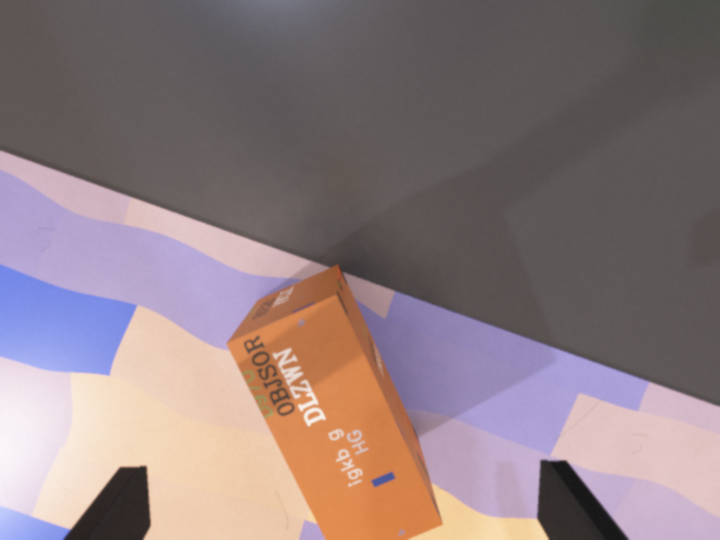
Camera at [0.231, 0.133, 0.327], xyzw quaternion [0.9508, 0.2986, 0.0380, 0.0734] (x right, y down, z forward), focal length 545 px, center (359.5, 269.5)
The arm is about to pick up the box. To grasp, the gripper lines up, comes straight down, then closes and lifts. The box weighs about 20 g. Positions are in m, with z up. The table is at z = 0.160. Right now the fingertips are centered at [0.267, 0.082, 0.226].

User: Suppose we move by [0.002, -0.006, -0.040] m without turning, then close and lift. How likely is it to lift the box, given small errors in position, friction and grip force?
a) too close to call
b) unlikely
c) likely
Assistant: c
